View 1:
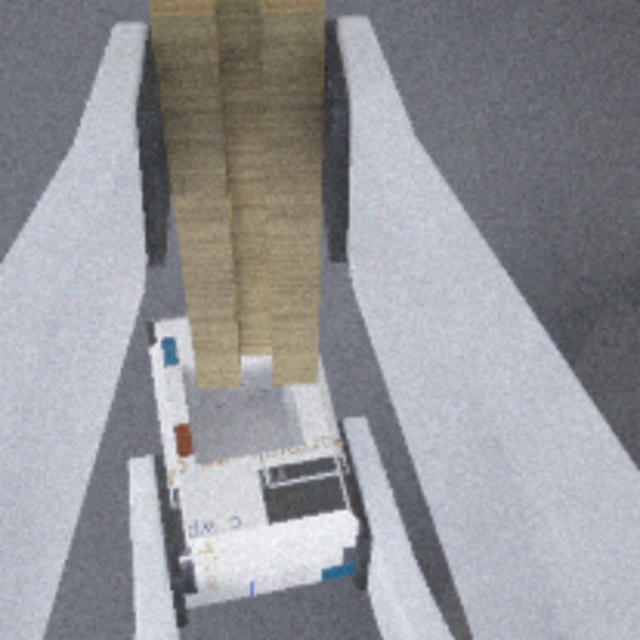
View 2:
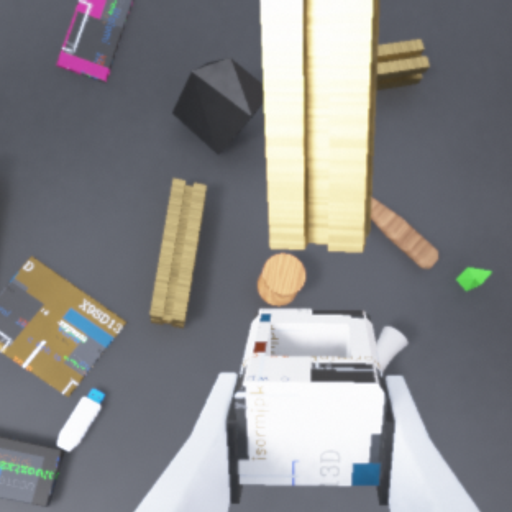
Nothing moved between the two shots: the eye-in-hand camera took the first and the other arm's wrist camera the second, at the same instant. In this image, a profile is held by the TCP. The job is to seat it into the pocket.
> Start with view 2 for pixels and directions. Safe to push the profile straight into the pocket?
No. Turn the profile 9° anticlockwise, as seen from its tail end. Shift the profile 3.0 mm to the left. Then guide it straight in.
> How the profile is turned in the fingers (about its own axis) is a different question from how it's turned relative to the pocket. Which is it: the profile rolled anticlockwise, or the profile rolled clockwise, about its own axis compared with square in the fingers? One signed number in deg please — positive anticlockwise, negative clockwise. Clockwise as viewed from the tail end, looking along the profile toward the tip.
0
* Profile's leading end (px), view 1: [256, 333]
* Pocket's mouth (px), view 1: [241, 404]
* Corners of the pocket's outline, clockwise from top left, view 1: [180, 365], [283, 347], [305, 445], [195, 465]
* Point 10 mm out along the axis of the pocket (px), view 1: [240, 378]
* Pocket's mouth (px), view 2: [308, 339]
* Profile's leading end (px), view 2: [323, 238]
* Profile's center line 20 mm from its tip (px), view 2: [323, 144]
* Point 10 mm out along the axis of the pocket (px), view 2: [309, 300]
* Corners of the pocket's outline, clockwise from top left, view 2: [270, 322], [348, 324], [351, 357], [264, 356]
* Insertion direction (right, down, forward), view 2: [-0.02, 0.88, 0.48]
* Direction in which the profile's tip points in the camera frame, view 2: [0.00, 0.88, 0.48]
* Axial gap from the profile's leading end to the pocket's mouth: 25.2 mm
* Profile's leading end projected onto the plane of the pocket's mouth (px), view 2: [320, 339]
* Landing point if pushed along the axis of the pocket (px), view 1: [257, 402]
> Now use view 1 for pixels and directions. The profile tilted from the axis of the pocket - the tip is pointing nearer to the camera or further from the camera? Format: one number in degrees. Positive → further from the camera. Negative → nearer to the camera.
0
